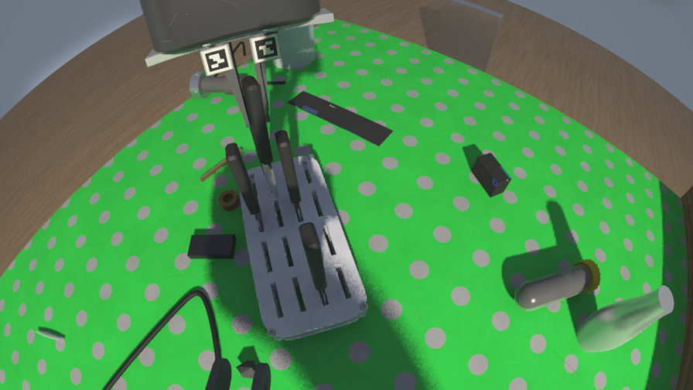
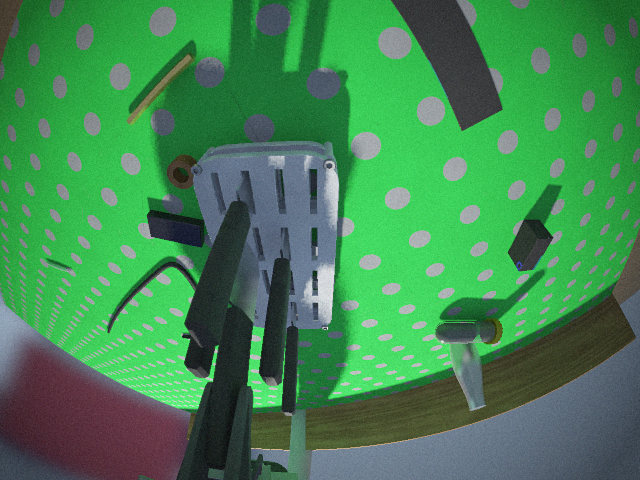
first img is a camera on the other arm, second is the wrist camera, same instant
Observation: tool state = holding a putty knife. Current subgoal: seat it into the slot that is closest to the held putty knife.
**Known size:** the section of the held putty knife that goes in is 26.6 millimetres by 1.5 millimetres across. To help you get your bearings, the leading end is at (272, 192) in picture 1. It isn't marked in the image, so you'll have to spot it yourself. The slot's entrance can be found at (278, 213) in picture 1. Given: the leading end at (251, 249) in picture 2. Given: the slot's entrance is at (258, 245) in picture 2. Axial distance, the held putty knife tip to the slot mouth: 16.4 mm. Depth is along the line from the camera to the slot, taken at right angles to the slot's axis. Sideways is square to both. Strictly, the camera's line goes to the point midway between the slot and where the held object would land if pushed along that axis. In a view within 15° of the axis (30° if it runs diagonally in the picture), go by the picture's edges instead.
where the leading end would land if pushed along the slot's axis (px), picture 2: (256, 231)
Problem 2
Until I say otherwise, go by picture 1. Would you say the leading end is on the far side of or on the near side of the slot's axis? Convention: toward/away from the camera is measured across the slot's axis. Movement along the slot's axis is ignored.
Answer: far side
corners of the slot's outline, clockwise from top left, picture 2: (251, 228), (258, 228), (264, 260), (258, 260)
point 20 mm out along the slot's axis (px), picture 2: (253, 267)
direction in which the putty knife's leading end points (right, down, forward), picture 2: [-0.05, -0.67, 0.74]
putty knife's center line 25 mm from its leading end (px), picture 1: (268, 174)
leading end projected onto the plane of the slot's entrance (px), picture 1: (276, 202)
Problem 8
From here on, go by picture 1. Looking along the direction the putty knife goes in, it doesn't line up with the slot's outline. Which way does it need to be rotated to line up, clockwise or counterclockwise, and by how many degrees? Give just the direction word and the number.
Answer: clockwise 14
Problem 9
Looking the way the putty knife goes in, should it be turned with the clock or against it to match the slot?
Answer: With it
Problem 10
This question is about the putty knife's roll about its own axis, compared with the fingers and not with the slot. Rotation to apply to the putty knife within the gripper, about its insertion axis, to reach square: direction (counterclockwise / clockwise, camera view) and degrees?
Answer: clockwise, 14°
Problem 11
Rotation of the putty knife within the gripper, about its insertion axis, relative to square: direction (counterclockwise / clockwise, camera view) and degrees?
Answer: counterclockwise, 14°
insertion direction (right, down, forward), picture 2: [0.00, -0.67, 0.74]
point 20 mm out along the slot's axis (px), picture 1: (274, 200)
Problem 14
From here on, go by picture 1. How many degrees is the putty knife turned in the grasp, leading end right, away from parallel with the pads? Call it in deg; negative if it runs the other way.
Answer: -3
